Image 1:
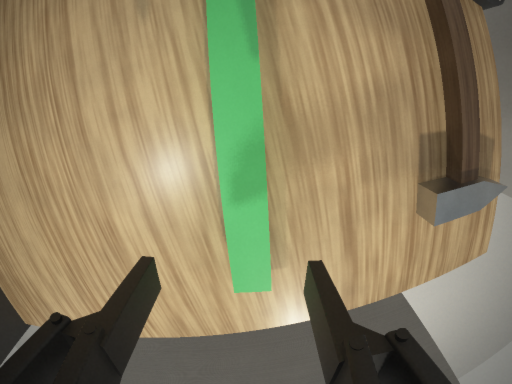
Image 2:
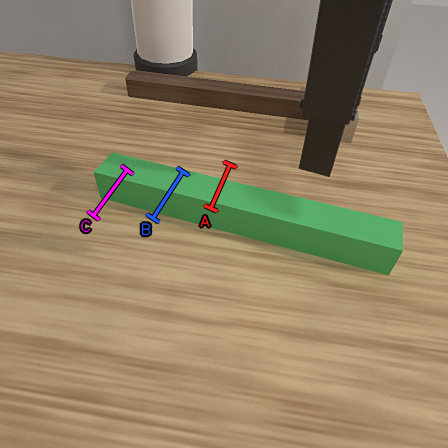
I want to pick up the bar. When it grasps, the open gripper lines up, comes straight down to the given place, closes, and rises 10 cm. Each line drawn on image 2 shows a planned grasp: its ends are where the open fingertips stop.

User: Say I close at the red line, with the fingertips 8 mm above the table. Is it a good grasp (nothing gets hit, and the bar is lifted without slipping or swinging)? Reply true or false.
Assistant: false
